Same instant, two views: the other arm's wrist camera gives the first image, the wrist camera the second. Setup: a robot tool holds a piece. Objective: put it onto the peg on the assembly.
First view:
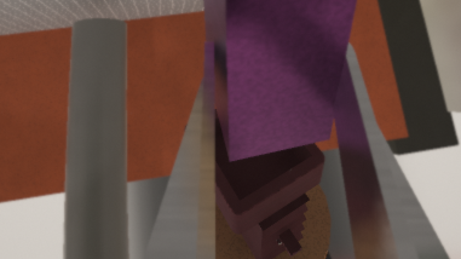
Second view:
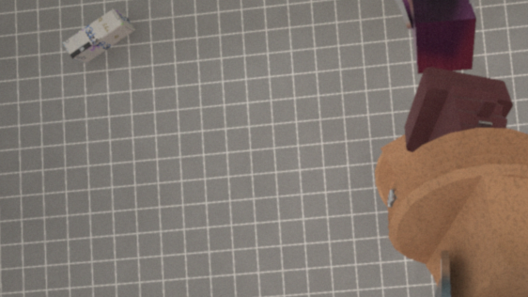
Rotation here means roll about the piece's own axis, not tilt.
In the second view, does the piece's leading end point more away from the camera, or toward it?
Away
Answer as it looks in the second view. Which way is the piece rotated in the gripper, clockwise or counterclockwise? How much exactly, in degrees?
18 deg clockwise
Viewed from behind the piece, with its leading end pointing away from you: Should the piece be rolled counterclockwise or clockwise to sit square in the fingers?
Counterclockwise
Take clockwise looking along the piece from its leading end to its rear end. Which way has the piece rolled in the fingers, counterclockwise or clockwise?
Counterclockwise
